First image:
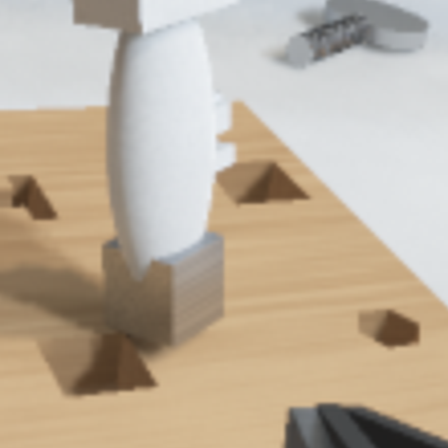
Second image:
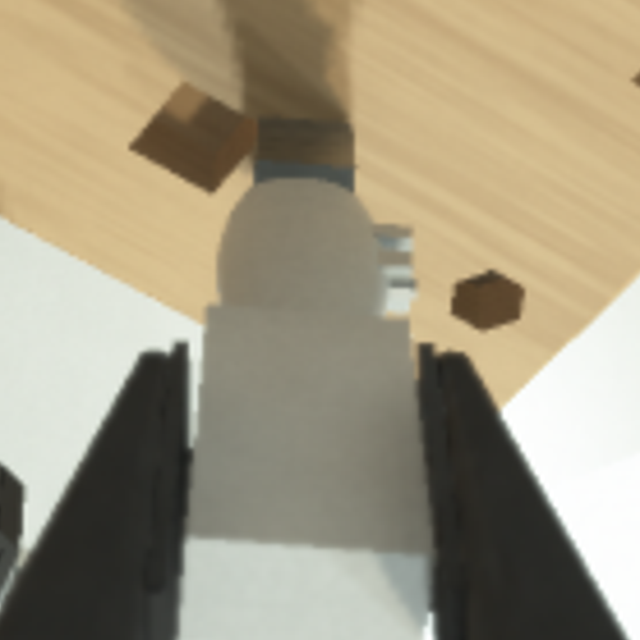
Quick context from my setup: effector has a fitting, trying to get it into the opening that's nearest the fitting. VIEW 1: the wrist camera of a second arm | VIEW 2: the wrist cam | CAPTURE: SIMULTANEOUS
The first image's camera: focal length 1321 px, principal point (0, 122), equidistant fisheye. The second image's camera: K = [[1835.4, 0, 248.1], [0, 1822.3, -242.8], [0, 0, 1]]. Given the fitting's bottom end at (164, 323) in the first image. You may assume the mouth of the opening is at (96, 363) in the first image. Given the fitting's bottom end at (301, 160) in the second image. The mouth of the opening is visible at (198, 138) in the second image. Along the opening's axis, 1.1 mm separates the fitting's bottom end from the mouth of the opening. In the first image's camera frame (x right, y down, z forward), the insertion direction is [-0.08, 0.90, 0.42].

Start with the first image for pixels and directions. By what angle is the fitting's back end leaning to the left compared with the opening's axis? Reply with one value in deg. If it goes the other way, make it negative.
9.5
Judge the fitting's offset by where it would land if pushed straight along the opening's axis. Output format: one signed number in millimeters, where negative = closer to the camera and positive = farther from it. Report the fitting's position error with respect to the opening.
8
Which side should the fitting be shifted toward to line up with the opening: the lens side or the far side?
the lens side
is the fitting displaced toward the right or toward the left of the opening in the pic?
toward the right
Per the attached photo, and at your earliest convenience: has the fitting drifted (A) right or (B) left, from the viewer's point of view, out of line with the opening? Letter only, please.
A
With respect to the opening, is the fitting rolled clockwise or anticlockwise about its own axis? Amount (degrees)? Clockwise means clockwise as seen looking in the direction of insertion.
30.3° anticlockwise
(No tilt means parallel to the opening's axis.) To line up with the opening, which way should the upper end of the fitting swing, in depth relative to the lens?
Toward the lens
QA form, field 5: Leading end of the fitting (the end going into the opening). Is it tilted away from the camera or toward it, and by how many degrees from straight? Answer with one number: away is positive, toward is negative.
-6.1°
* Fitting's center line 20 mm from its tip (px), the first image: (162, 154)
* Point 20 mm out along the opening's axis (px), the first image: (120, 200)
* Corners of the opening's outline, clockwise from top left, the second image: (183, 80), (269, 129), (212, 195), (127, 148)
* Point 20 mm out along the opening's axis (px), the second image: (185, 272)
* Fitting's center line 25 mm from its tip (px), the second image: (302, 290)
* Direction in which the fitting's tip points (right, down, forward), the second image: [0.02, -0.25, 0.97]
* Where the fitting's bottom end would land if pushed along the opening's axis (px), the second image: (302, 153)
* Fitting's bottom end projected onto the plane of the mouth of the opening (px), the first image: (163, 330)
